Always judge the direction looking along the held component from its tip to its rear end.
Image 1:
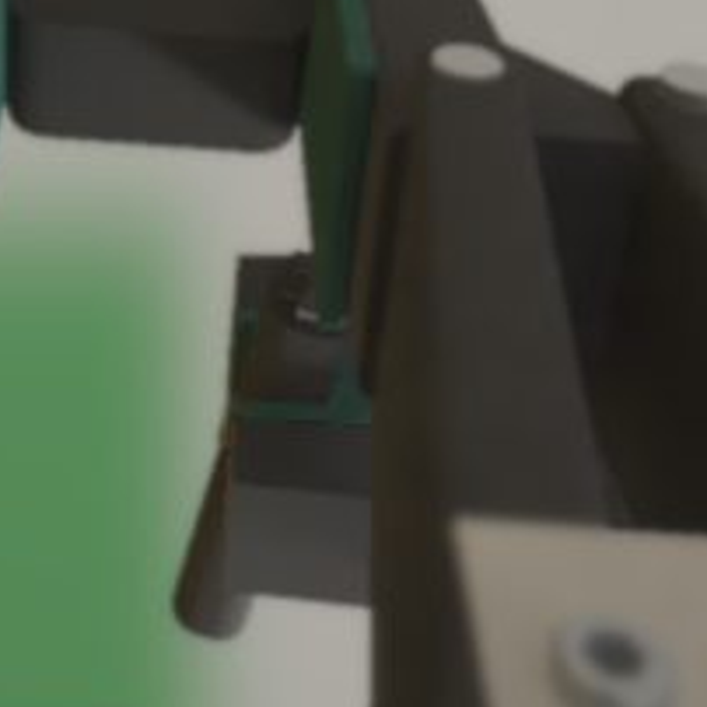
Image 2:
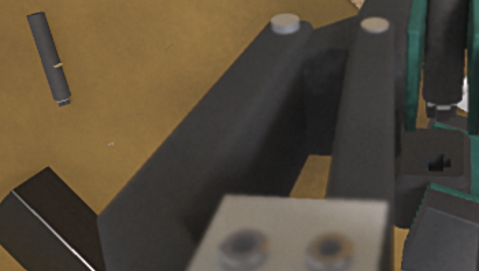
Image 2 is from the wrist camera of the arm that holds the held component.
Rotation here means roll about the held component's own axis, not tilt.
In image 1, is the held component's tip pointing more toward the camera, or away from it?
Toward

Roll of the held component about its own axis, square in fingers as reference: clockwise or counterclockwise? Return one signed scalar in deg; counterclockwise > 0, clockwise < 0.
-10

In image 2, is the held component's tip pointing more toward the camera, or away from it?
Away

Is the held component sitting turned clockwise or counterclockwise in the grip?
Clockwise
